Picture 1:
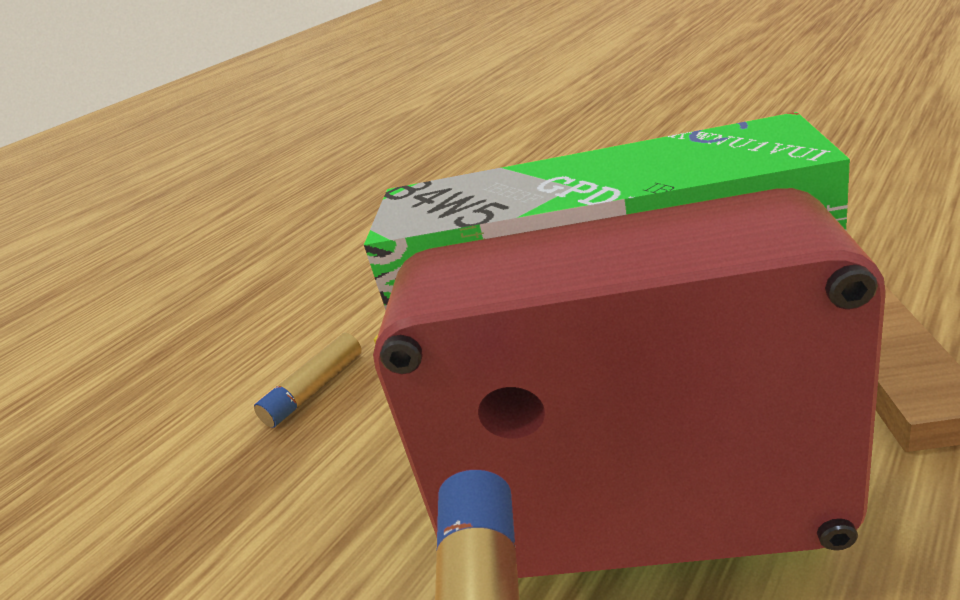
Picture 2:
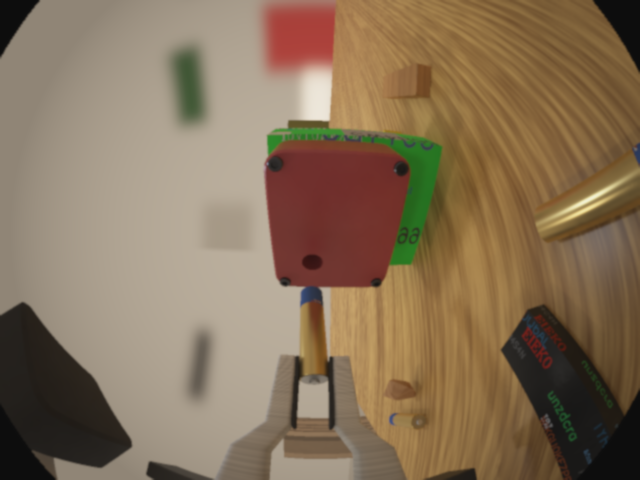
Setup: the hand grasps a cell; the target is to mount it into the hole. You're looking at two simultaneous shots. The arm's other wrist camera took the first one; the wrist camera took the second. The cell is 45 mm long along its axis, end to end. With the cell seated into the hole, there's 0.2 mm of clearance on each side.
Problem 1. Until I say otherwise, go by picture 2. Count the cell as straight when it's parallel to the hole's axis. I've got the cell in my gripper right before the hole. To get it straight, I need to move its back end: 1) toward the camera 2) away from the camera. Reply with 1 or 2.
2

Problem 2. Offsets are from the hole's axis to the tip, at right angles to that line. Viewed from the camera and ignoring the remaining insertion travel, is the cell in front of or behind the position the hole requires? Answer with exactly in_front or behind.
behind

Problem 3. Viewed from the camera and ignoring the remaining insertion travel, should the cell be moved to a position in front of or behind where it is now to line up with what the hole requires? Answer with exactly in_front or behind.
in_front

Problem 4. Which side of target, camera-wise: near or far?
Far.

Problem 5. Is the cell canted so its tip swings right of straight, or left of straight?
Left

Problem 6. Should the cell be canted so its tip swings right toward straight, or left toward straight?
Right
